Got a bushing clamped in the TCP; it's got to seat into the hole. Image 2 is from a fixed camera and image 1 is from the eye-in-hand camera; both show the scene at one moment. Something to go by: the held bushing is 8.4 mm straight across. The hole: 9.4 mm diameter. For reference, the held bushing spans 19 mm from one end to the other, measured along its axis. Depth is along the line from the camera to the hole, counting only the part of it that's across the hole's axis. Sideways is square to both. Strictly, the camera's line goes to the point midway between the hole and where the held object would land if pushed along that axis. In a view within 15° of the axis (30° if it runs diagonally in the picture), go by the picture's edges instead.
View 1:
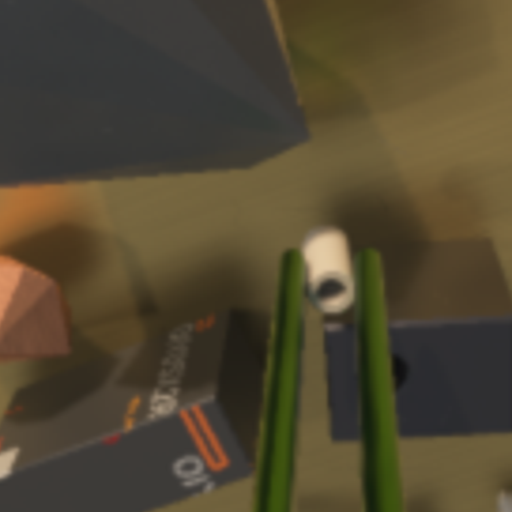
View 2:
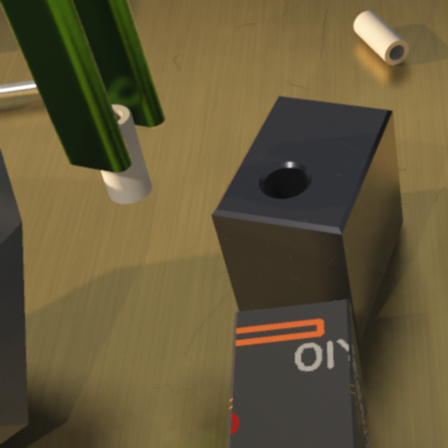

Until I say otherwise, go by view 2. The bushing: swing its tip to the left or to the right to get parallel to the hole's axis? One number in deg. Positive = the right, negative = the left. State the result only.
+2
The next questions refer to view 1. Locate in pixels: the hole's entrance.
[384, 376]
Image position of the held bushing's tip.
[325, 246]
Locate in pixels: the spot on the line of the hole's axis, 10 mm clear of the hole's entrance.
[386, 404]
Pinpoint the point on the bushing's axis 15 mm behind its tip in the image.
[330, 282]
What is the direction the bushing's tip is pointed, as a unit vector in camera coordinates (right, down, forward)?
[-0.07, -0.37, 0.93]
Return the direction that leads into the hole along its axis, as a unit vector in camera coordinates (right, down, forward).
[-0.01, -0.37, 0.93]
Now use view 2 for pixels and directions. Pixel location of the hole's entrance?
[285, 180]
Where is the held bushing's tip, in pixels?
[130, 190]
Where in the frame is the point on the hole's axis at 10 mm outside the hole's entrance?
[278, 144]
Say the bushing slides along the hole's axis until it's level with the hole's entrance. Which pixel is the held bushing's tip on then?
[132, 194]
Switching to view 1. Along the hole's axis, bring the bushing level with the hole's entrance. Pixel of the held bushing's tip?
[325, 243]
